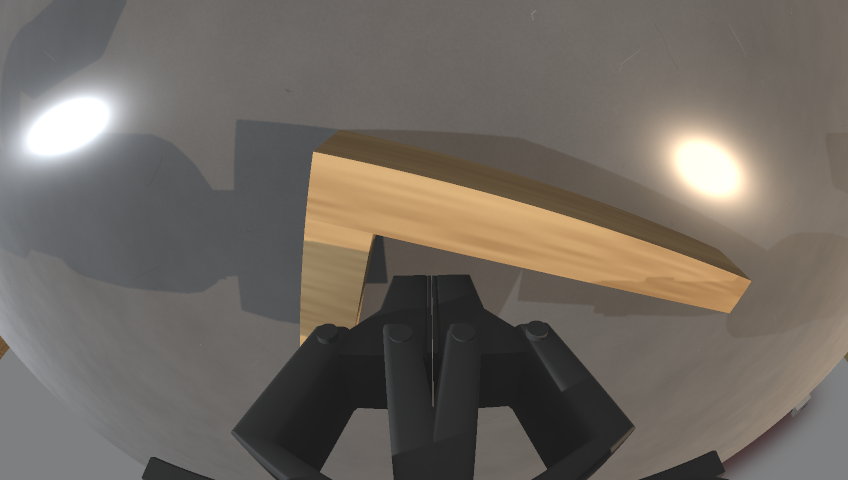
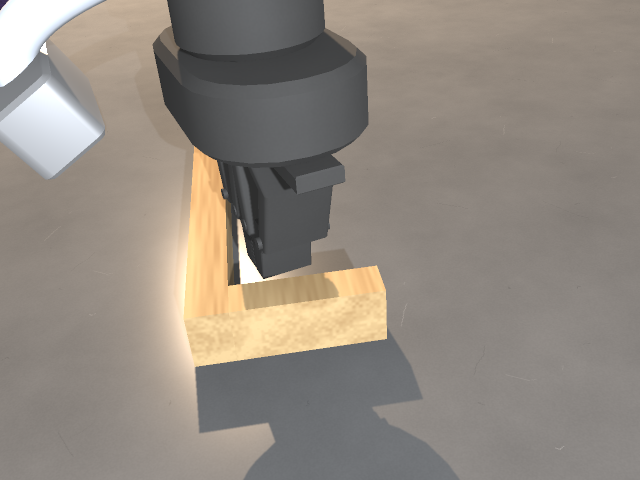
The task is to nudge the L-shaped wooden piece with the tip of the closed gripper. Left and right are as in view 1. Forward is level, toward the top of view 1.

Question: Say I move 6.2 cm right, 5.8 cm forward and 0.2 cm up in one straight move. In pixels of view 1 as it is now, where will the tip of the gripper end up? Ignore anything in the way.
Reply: (688, 111)

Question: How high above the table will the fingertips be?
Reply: 2.1 cm

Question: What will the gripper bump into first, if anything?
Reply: The L-shaped wooden piece
